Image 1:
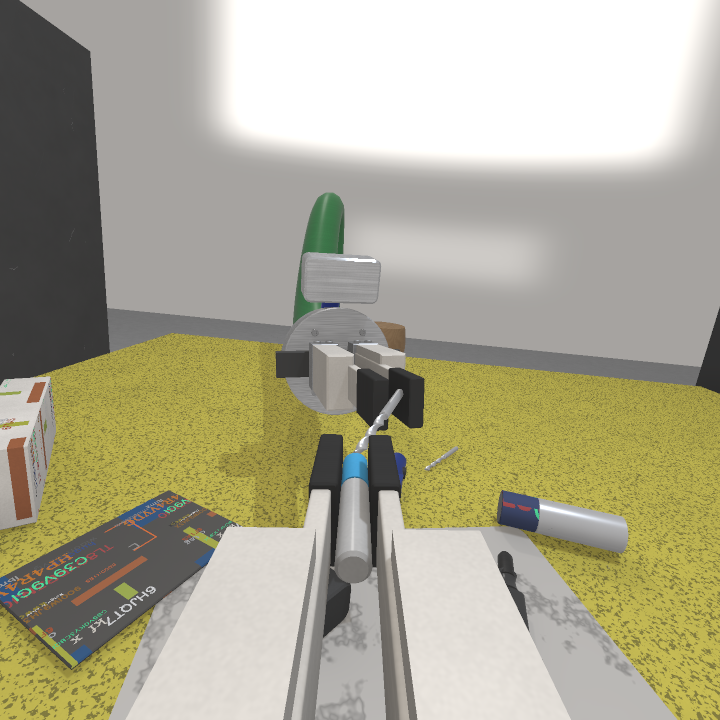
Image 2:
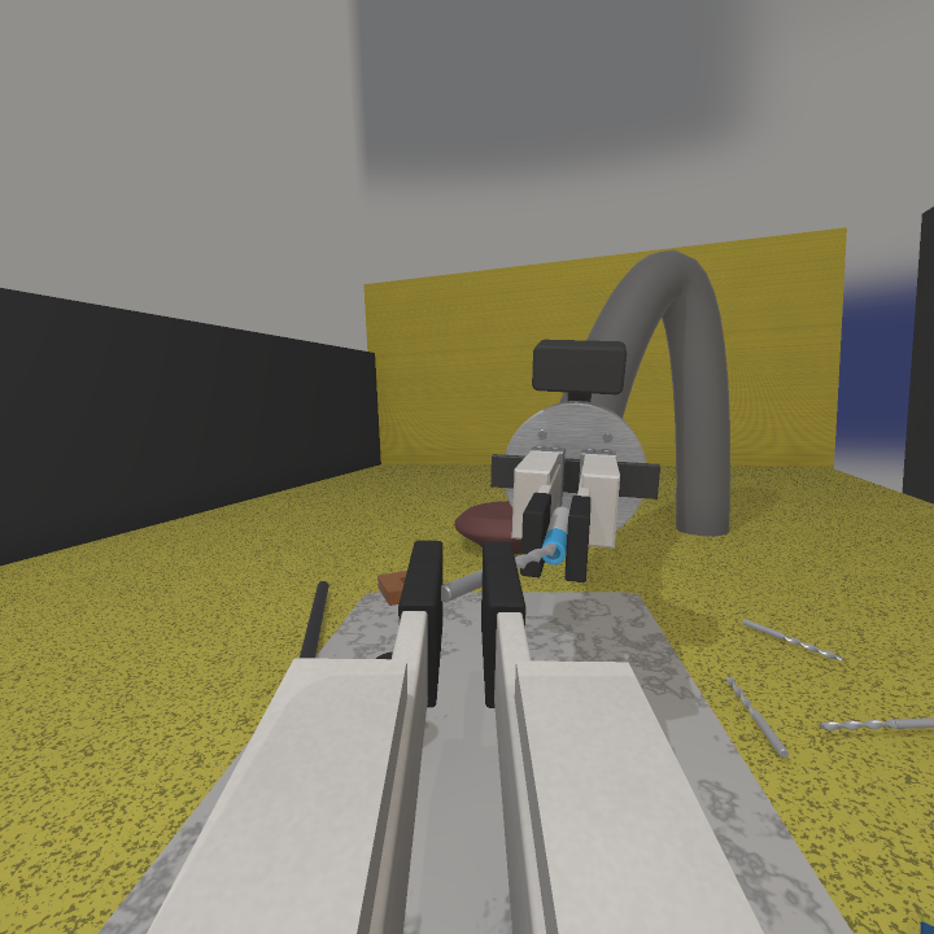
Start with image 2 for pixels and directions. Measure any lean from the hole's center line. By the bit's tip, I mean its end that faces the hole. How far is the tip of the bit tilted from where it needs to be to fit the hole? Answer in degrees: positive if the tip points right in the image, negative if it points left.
+21°
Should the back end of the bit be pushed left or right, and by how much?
Right, 21°
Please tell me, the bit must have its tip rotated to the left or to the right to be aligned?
To the left.
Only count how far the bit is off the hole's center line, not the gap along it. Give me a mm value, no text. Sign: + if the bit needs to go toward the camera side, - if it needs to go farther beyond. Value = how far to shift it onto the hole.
-2
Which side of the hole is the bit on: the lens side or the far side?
the lens side
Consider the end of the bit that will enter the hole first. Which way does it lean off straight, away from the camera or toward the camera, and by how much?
Away from the camera, 2°
